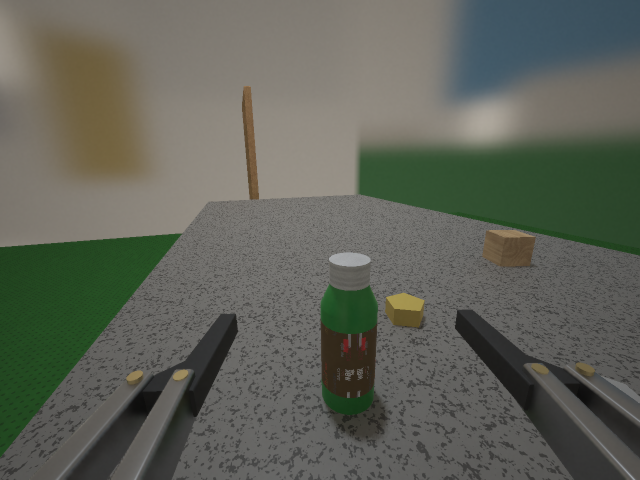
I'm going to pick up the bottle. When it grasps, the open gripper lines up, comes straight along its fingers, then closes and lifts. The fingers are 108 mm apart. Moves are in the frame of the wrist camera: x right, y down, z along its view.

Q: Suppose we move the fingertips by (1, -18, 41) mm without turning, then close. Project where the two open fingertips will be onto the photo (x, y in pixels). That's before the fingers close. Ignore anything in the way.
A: (258, 275) and (425, 273)

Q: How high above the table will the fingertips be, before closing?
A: 104 mm

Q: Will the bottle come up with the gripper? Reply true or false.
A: false

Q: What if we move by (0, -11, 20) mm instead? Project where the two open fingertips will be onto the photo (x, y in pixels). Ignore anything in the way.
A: (247, 292) and (438, 289)

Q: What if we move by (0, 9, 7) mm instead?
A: (241, 336) and (449, 332)

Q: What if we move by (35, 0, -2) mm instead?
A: (307, 324) and (529, 320)

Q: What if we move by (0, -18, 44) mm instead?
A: (257, 274) and (422, 271)
